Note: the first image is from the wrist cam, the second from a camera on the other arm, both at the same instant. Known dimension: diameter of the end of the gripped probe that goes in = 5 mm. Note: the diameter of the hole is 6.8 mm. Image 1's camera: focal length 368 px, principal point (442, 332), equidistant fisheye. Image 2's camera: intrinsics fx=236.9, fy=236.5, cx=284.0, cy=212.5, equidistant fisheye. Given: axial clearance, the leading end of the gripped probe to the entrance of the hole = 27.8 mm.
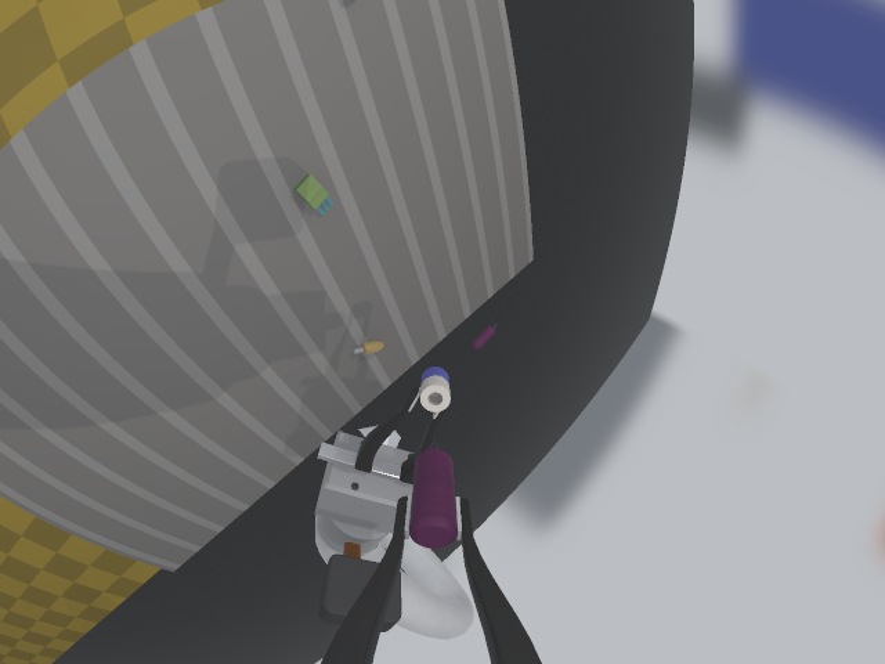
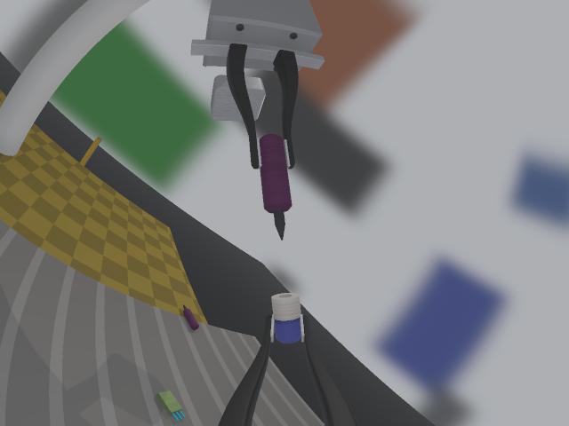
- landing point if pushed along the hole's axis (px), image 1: (433, 408)
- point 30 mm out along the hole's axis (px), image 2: (279, 236)
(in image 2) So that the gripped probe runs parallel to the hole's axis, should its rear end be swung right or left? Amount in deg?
right, 1.4°
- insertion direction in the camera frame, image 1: [-0.02, -0.29, 0.96]
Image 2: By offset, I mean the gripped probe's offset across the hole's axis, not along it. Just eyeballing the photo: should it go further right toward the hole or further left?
It should go further left.
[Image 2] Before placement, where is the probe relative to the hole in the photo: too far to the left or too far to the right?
It's too far to the right.
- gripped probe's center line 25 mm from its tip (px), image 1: (433, 479)
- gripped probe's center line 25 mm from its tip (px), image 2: (275, 188)
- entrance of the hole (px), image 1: (435, 398)
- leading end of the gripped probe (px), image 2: (282, 240)
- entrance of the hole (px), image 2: (285, 296)
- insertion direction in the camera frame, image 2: [0.09, 0.99, -0.12]
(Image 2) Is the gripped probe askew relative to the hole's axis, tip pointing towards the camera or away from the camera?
towards
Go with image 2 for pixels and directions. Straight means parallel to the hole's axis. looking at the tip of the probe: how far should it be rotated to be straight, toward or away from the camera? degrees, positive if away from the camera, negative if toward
+2.4°
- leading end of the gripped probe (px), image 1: (434, 441)
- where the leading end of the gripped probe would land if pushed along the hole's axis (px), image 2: (287, 298)
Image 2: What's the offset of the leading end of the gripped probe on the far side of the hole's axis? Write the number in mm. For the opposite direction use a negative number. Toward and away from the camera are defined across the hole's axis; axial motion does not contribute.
-4.7
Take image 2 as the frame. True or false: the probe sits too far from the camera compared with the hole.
False
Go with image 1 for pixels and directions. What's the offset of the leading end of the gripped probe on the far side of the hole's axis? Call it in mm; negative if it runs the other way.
+4.8
